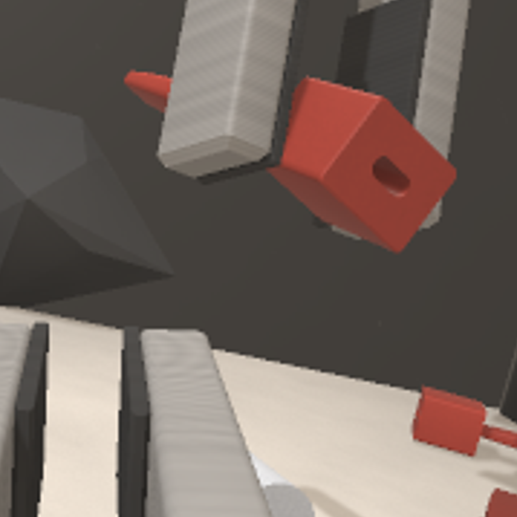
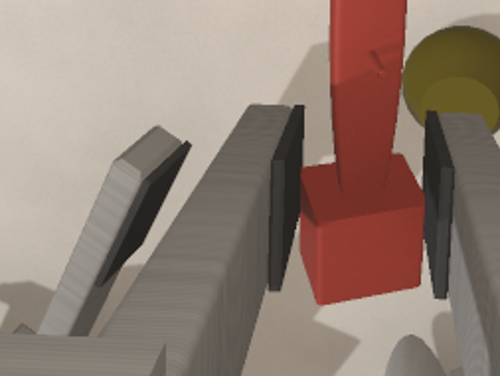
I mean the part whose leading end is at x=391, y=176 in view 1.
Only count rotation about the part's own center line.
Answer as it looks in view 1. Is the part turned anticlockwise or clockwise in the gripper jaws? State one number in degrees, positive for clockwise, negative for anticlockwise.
18

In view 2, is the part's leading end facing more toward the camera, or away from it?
away

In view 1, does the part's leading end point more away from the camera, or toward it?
toward

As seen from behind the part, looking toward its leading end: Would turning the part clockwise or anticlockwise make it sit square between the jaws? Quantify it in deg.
clockwise, 18 degrees

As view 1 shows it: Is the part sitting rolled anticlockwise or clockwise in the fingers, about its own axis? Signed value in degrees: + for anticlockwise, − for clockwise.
-18

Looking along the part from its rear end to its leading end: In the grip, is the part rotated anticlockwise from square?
yes
